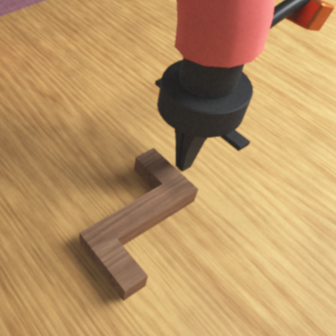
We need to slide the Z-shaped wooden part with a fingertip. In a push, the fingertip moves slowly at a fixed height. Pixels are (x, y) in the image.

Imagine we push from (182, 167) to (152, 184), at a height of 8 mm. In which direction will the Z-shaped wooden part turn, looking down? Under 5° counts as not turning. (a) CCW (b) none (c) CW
a

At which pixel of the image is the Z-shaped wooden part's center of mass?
(140, 216)

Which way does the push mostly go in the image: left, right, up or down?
left
